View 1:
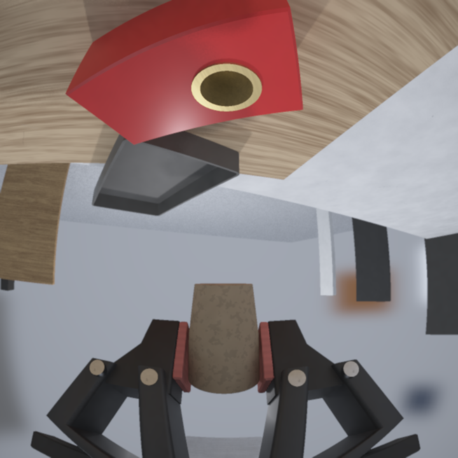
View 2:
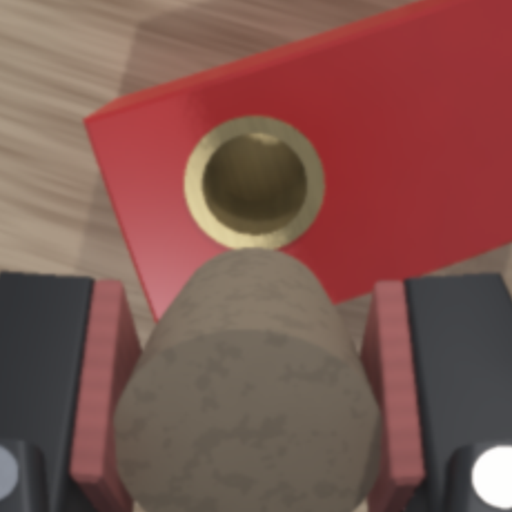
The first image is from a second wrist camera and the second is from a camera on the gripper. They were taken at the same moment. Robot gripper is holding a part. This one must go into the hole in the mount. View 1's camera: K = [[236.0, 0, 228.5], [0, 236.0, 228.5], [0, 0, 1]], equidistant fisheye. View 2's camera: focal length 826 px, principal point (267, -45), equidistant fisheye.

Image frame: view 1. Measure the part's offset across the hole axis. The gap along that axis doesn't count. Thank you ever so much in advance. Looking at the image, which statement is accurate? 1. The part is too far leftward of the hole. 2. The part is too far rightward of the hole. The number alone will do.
1
